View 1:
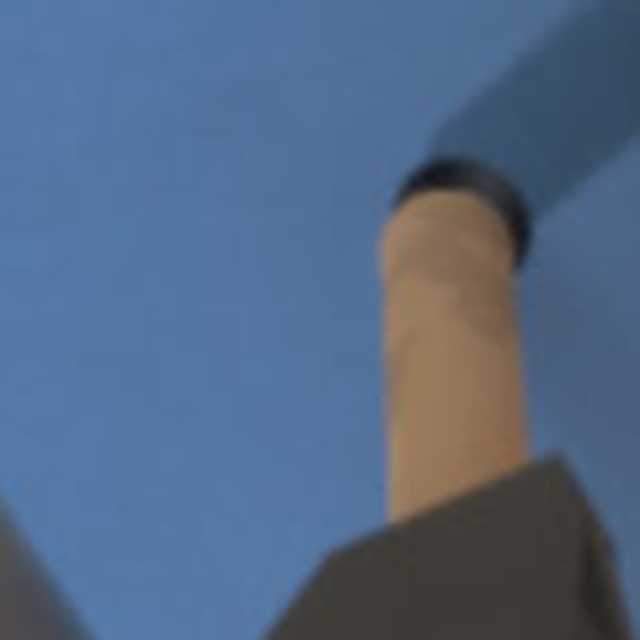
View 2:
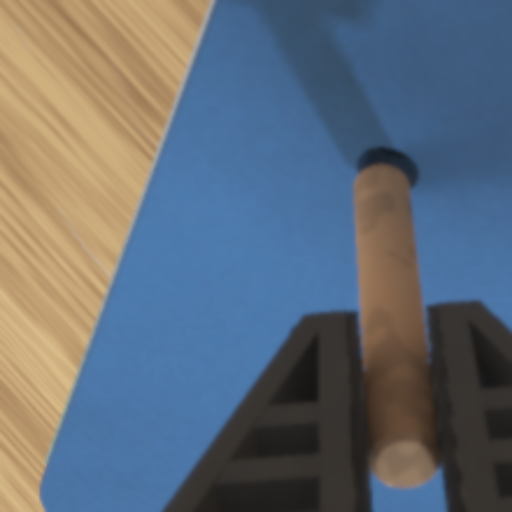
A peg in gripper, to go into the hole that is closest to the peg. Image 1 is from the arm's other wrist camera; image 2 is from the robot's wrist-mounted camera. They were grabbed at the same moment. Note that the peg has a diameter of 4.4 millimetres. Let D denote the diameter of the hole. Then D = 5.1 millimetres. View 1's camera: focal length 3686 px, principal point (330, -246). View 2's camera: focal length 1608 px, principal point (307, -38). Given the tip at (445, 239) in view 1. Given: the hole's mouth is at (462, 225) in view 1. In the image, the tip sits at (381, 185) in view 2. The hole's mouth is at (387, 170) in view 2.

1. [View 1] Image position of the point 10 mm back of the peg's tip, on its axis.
(455, 404)
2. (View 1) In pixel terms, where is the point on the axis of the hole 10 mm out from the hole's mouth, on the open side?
(372, 340)
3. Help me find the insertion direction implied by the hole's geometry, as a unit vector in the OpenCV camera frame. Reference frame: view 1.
[0.32, -0.25, 0.91]
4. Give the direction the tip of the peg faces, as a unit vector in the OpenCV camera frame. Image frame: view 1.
[0.00, -0.40, 0.92]
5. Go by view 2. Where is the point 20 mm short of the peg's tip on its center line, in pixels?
(394, 342)
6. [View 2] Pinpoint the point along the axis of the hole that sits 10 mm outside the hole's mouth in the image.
(360, 264)
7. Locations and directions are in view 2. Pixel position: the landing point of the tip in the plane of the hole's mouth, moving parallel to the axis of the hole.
(385, 170)
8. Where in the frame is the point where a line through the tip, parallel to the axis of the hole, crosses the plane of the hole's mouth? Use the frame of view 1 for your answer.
(460, 221)
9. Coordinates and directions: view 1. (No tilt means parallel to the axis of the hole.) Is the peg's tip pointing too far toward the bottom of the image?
No
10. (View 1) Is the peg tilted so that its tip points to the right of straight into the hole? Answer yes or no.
no
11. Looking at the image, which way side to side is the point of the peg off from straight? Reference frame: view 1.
Left
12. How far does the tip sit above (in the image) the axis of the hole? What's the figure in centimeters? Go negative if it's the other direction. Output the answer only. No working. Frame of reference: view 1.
0.0
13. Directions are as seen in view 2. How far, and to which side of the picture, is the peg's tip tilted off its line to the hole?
11° to the left
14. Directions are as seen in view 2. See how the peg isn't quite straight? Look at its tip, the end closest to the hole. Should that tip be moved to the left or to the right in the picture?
Right
